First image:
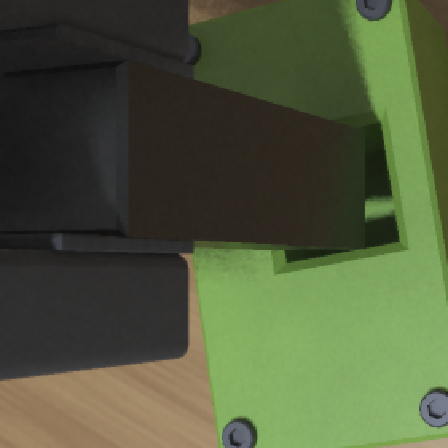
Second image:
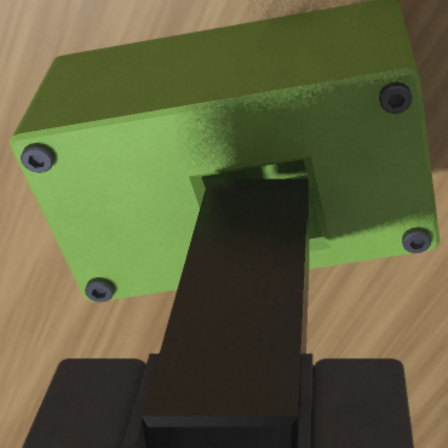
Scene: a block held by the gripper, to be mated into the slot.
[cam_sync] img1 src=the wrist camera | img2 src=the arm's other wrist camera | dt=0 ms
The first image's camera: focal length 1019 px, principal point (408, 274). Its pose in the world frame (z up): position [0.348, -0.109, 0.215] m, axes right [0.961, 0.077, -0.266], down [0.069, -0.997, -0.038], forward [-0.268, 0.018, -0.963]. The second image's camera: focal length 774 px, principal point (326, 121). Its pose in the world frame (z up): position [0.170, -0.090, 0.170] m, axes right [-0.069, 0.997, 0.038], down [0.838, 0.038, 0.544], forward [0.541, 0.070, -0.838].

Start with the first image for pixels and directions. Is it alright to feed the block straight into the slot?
Not yet. Tilt the block's tail end 5° toward the top of the picture and 7° nearer to the camera, pivoting on its tip. Turn it 10° anticlockwise, as seen from its tail end. Move the block 0.8 mm toward the top of the picture and 1.3 mm nearer to the camera. Then slide it straight in.
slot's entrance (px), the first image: (329, 192)
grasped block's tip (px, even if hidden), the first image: (315, 192)
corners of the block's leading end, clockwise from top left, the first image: (269, 142), (362, 136), (362, 244), (269, 245)
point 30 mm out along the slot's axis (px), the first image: (265, 170)
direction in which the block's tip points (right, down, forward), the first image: [0.40, 0.00, 0.92]
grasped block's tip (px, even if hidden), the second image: (260, 218)
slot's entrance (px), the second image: (262, 213)
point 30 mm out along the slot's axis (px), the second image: (258, 314)
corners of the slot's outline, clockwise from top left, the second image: (200, 181), (303, 164), (321, 242), (225, 258)
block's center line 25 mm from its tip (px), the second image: (250, 289)
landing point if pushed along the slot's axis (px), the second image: (261, 208)
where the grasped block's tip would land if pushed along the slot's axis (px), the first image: (322, 194)
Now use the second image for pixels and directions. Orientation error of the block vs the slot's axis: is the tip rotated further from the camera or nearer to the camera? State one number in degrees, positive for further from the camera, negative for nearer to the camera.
8
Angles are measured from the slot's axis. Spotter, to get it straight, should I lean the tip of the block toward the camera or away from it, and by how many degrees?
Toward the camera, 8°
